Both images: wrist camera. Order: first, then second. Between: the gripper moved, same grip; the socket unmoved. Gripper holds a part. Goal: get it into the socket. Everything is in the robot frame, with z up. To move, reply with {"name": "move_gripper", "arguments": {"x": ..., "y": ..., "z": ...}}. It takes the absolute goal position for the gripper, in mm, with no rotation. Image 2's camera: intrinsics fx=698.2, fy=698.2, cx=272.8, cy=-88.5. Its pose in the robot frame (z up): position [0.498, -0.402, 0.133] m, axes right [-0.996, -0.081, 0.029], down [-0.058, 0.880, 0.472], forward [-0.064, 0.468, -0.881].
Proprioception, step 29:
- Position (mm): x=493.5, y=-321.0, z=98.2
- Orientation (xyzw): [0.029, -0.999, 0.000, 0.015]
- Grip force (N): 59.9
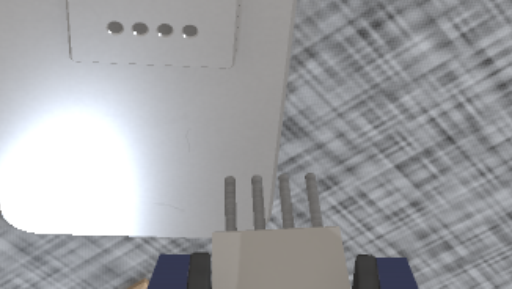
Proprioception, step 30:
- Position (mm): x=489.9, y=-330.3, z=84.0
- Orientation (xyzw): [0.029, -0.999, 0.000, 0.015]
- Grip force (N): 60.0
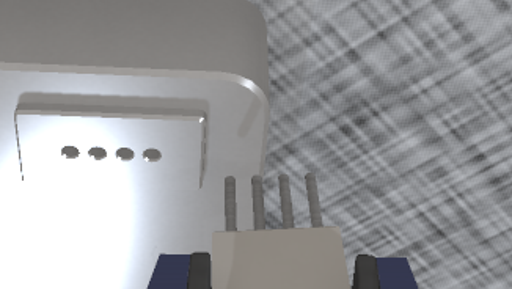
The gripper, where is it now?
x=489.9, y=-330.3, z=84.0
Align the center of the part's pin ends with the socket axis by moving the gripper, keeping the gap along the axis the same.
{"name": "move_gripper", "arguments": {"x": 510.6, "y": -332.0, "z": 84.0}}
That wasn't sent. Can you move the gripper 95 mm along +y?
{"name": "move_gripper", "arguments": {"x": 489.9, "y": -235.3, "z": 84.0}}
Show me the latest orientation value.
[0.029, -0.999, 0.000, 0.015]
